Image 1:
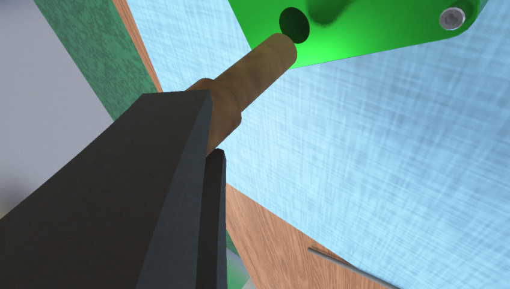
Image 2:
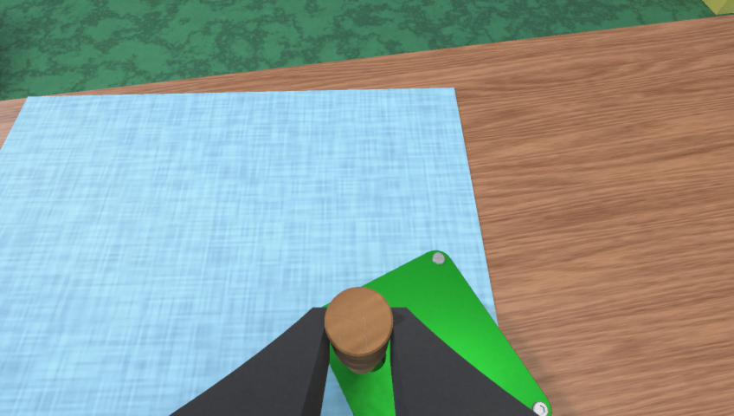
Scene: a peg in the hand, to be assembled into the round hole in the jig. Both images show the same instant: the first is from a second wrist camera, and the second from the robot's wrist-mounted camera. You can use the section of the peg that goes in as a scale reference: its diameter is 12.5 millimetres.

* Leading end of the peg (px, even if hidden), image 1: [283, 48]
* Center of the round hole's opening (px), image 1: [293, 26]
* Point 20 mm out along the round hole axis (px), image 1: [259, 51]
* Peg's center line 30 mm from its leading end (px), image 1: [228, 95]
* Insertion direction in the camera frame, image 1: [0.63, -0.61, 0.48]
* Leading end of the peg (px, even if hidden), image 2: [361, 356]
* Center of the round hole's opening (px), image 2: [369, 354]
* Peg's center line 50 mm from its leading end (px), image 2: [359, 329]
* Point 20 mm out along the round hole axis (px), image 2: [370, 343]
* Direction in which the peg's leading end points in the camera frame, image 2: [0.00, 0.46, 0.89]
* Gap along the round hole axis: 10.2 mm
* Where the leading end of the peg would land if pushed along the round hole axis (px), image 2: [361, 361]
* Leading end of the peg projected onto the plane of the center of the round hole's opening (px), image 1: [299, 36]
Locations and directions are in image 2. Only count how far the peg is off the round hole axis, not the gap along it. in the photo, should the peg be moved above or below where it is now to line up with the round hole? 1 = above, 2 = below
1
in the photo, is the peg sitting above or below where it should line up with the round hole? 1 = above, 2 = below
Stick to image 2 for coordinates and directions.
2
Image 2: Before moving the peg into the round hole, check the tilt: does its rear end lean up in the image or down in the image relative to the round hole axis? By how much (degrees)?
Down, 2.5 deg
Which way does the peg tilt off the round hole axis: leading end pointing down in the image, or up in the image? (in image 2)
Up
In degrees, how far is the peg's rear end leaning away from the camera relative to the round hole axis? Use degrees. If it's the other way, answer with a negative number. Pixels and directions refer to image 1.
-1.9
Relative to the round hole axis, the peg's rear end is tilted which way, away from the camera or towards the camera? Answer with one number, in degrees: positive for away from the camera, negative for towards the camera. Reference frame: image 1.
-1.9
